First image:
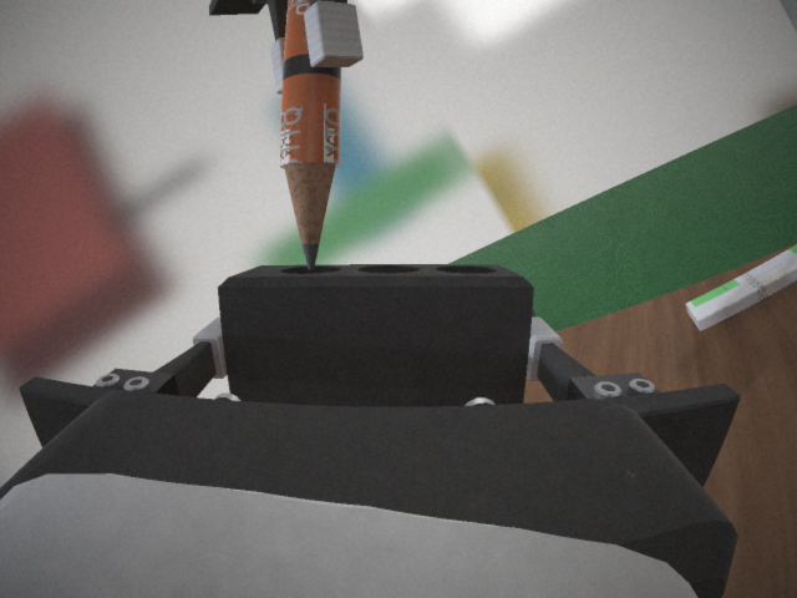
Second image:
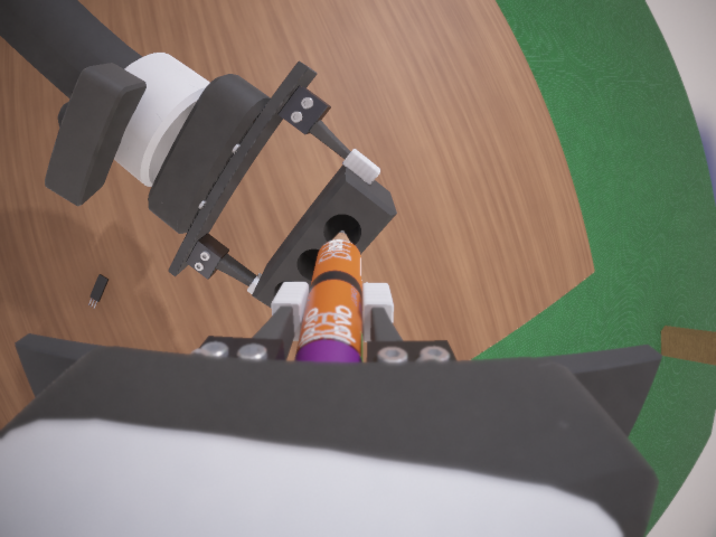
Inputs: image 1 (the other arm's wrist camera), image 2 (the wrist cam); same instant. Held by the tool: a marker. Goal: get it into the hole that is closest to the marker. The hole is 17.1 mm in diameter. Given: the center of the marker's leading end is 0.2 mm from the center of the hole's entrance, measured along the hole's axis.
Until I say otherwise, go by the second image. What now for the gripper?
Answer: It's lined up and straight, so guide it straight in.
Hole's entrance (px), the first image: (311, 269)
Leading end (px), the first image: (311, 269)
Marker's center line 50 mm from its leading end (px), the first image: (311, 92)
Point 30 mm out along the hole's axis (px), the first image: (309, 161)
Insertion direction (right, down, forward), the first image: [0.00, 0.98, 0.20]
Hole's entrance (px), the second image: (342, 232)
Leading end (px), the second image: (342, 232)
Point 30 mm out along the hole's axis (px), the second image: (339, 261)
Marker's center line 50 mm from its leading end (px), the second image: (336, 288)
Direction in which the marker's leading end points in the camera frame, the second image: [0.00, -0.46, 0.89]
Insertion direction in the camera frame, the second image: [0.00, -0.46, 0.89]
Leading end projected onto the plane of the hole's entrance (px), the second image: (342, 231)
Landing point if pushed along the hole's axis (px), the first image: (311, 269)
